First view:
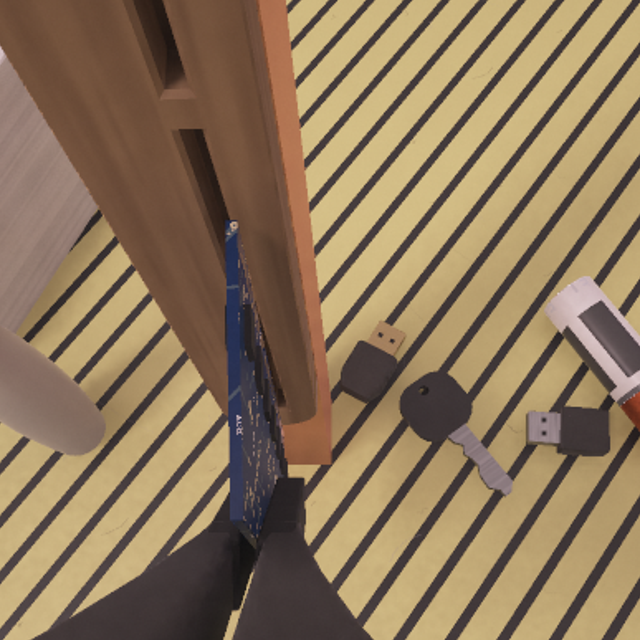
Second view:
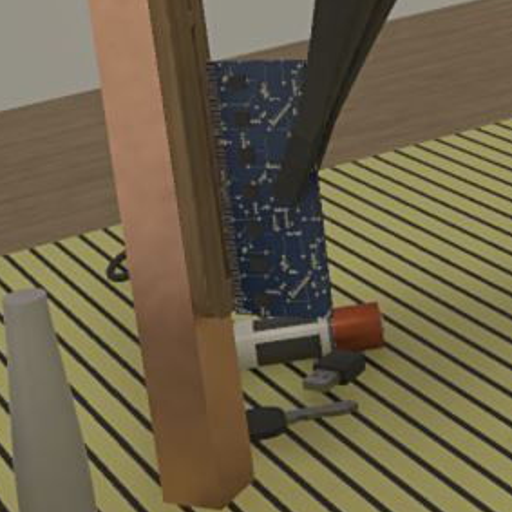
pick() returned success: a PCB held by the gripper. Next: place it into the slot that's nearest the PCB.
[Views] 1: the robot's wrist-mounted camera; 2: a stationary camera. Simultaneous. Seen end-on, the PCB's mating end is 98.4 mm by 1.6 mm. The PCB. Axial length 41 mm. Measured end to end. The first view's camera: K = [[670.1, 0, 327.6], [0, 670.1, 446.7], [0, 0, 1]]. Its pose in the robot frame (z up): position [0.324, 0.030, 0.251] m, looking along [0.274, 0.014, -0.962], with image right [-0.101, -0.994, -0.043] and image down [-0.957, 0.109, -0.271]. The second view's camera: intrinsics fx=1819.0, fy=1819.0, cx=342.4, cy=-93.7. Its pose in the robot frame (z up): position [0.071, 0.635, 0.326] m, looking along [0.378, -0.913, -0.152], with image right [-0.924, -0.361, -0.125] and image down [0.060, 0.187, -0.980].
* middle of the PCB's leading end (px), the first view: [264, 362]
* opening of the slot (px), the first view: [253, 324]
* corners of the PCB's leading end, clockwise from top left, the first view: [228, 230], [239, 230], [282, 429], [277, 429]
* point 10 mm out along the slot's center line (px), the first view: [252, 374]
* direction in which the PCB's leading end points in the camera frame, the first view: [-0.06, -0.96, 0.27]
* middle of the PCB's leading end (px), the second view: [221, 188]
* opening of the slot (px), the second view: [211, 154]
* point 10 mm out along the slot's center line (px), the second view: [234, 155]
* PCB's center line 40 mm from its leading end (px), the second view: [316, 190]
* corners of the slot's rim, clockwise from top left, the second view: [192, 31], [195, 29], [230, 274], [227, 277]
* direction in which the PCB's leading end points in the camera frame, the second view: [-0.91, 0.05, 0.42]
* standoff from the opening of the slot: 1.9 mm
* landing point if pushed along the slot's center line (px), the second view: [216, 188]
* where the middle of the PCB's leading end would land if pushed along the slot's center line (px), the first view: [264, 353]
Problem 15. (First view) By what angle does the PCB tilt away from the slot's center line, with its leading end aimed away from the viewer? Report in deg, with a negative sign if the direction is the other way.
0
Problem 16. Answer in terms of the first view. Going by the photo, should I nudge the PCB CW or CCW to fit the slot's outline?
Nudge it 2° CCW.
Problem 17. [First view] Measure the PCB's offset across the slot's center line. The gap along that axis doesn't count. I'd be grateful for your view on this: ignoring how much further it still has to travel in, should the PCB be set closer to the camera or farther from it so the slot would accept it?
closer
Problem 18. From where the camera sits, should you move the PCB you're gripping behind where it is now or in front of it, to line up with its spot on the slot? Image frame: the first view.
In front
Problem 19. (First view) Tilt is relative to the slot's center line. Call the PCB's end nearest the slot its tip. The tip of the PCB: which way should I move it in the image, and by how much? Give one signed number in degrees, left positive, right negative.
-3°
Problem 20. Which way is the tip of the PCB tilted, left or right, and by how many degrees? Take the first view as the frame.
Left, 3 degrees
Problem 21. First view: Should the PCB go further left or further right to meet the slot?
left
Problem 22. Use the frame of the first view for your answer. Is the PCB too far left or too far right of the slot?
right
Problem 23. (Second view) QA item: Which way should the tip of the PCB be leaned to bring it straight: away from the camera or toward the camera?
The tip should be leaned 3° away from the camera.
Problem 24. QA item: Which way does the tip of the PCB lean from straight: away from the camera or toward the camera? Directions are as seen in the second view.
The tip leans 3° toward the camera.
